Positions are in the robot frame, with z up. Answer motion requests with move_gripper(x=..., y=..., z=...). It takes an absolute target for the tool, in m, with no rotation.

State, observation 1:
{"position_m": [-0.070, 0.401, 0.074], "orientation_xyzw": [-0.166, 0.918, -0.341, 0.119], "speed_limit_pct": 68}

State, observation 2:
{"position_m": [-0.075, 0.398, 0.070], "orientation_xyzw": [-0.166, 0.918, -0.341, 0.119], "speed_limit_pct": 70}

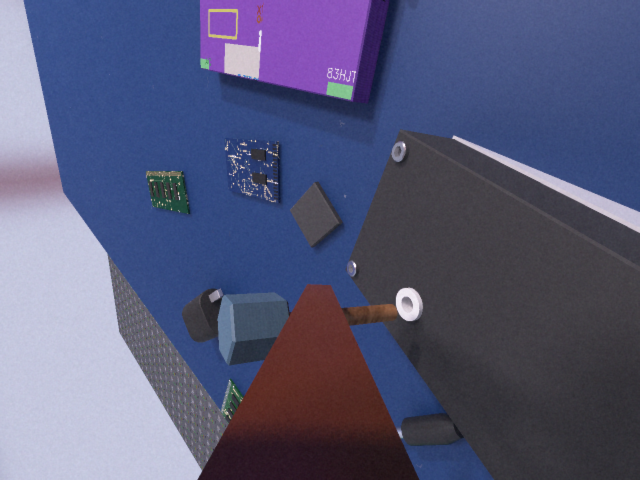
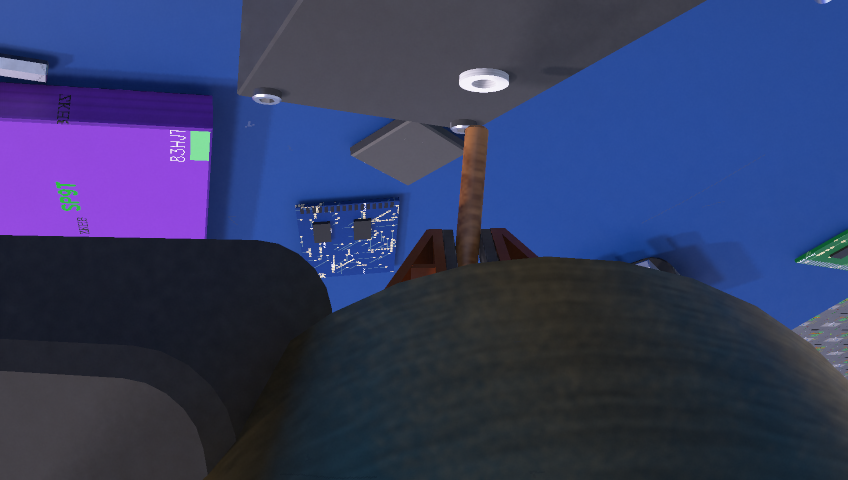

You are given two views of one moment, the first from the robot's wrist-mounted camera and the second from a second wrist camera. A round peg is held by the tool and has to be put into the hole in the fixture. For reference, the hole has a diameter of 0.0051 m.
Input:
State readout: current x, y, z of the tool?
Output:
[-0.075, 0.398, 0.070]
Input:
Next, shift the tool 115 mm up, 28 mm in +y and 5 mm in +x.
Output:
move_gripper(x=-0.070, y=0.426, z=0.185)
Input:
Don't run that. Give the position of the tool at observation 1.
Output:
[-0.070, 0.401, 0.074]
